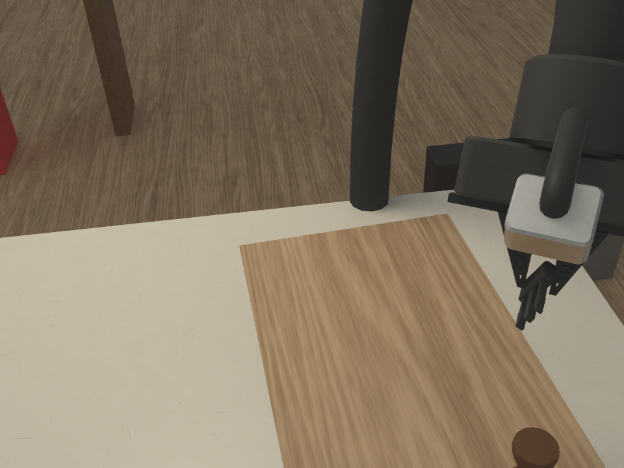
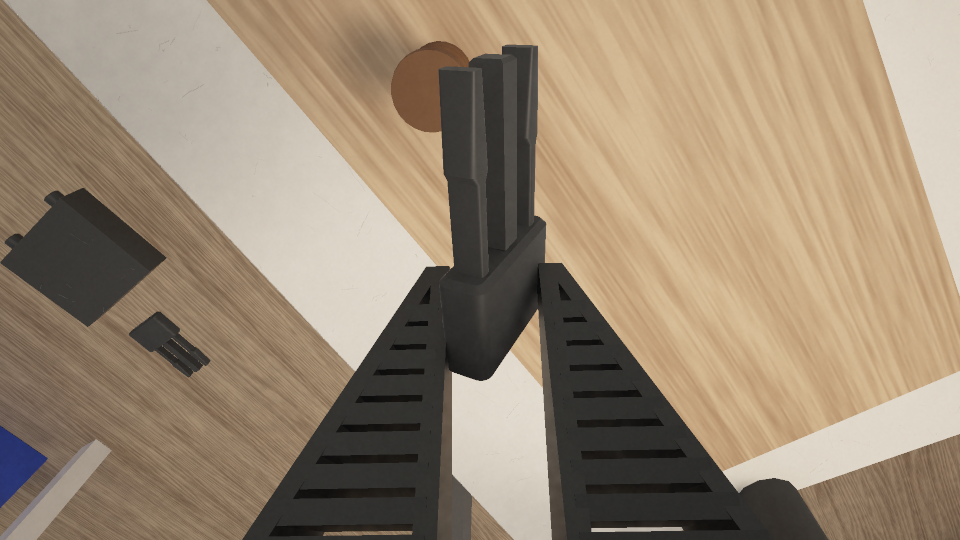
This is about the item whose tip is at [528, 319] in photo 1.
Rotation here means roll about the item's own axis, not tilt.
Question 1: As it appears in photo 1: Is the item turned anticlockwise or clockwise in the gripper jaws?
clockwise

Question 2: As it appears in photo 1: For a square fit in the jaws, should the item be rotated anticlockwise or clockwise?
anticlockwise

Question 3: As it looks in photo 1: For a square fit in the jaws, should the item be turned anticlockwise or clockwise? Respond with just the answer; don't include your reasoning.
anticlockwise
